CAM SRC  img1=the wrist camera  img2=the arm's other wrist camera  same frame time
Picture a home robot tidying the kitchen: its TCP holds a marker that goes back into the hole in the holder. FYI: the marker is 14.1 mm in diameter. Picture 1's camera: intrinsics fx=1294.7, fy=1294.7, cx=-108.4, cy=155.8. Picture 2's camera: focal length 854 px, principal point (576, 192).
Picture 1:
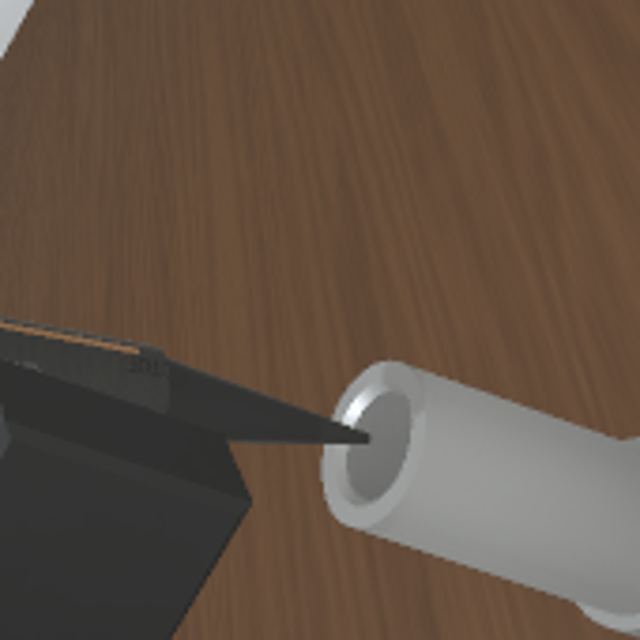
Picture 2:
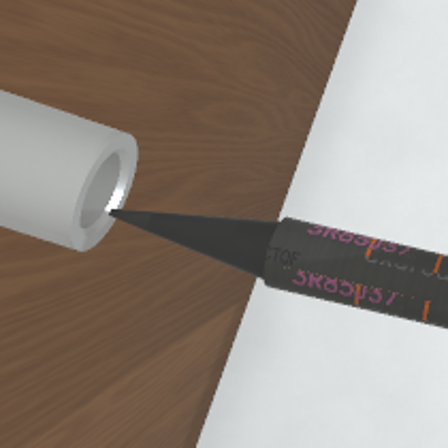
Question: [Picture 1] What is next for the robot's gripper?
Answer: Tilt the marker's back end 8° up in the image, pivoting on its leading end. Move the marker 3.8 mm farther from the camera. Then slide it straight in.
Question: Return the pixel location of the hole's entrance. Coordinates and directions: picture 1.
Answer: (371, 442)
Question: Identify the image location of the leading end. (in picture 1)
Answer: (368, 438)
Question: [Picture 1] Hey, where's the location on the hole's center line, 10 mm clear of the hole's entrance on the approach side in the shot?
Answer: (309, 421)
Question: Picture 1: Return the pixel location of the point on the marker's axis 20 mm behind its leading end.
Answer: (235, 413)
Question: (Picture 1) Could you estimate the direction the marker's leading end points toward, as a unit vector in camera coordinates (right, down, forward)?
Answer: [0.97, 0.20, 0.14]
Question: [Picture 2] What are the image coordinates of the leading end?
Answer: (111, 212)
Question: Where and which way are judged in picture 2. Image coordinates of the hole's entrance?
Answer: (106, 192)
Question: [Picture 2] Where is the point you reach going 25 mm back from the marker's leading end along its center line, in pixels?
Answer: (238, 242)
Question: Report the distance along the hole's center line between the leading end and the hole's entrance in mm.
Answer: 2.9 mm
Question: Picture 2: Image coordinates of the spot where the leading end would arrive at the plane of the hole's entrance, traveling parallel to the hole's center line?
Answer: (96, 207)
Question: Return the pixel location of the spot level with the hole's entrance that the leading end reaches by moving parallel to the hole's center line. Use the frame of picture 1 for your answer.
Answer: (386, 444)
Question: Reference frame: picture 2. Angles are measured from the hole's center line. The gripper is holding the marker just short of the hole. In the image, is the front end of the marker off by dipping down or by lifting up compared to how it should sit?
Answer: down
